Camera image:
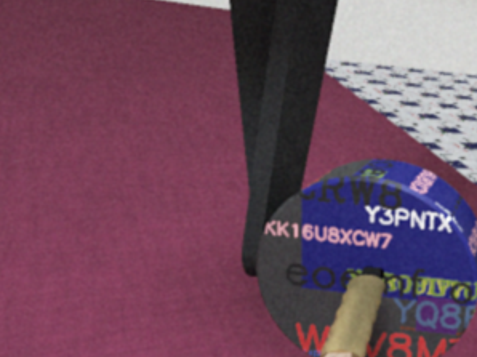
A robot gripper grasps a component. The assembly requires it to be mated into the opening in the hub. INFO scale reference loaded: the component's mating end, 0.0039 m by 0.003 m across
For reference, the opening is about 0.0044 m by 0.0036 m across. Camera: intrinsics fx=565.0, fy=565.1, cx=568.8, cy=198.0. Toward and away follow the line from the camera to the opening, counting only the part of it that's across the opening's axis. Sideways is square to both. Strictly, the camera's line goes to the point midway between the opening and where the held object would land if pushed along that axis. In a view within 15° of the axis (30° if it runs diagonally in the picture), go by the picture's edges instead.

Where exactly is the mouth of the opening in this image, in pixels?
(374, 272)

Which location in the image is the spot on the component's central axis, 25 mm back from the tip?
(347, 341)

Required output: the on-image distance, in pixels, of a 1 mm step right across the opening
4.6

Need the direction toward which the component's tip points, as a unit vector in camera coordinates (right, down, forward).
[-0.14, -0.38, 0.91]

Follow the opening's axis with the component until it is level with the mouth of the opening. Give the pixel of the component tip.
(374, 267)

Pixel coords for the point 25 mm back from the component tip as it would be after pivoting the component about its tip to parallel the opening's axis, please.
(327, 331)

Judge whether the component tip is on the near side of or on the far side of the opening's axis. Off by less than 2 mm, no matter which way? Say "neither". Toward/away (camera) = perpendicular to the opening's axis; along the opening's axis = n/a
neither

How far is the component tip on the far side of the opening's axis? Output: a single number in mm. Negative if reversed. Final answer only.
-1

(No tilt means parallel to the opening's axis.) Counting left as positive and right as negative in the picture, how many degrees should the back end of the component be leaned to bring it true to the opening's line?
8.6°

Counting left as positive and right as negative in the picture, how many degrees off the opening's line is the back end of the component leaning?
-8.6°
